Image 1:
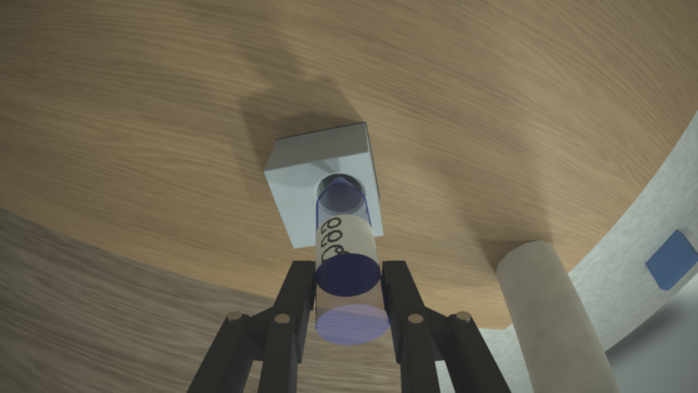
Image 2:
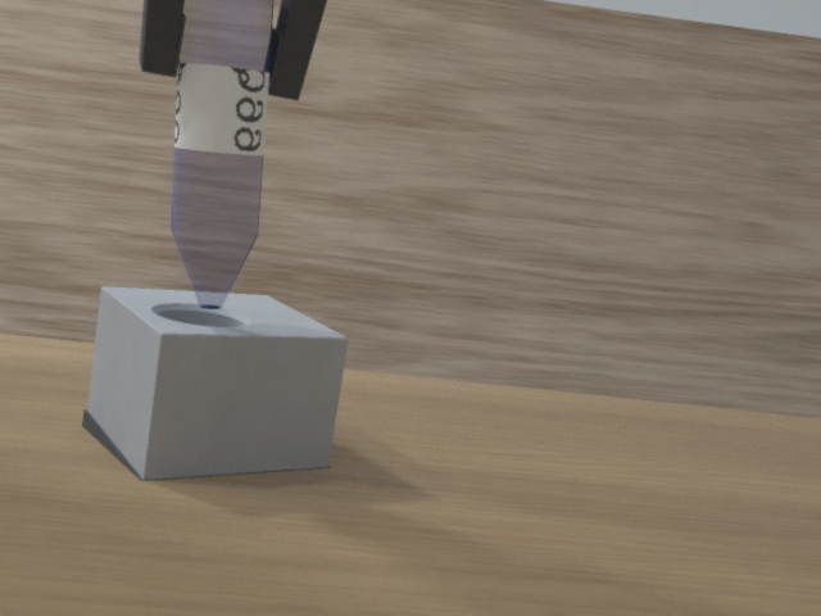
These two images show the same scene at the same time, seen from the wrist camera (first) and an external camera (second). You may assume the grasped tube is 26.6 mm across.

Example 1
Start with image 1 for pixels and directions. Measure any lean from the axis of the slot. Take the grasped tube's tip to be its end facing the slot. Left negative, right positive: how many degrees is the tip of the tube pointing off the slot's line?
-4°
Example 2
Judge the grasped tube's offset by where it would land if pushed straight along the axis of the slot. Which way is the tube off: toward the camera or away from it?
Toward the camera, 12.9 mm.
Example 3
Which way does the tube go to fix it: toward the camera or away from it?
Away from the camera, 12.9 mm.
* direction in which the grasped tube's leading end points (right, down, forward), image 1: [-0.07, -0.56, 0.83]
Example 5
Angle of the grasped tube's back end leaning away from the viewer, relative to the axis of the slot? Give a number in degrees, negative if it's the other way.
0
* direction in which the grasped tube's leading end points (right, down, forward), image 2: [-0.10, 0.98, 0.19]
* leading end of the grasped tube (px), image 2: [210, 306]
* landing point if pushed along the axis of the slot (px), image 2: [208, 324]
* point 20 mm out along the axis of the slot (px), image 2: [209, 255]
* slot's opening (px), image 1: [339, 195]
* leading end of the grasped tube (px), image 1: [339, 181]
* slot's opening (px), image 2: [202, 314]
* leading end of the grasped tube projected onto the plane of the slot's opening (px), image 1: [339, 177]
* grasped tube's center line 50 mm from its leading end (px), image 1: [344, 239]
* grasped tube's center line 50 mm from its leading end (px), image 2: [219, 146]
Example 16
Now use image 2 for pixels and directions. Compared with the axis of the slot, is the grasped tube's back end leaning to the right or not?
no
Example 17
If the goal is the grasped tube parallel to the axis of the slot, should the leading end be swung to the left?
yes
